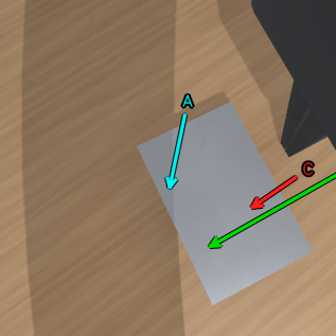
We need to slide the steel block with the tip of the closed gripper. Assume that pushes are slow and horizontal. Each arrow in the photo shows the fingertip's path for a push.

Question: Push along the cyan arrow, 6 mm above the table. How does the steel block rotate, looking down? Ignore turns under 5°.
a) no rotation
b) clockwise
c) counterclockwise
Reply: c
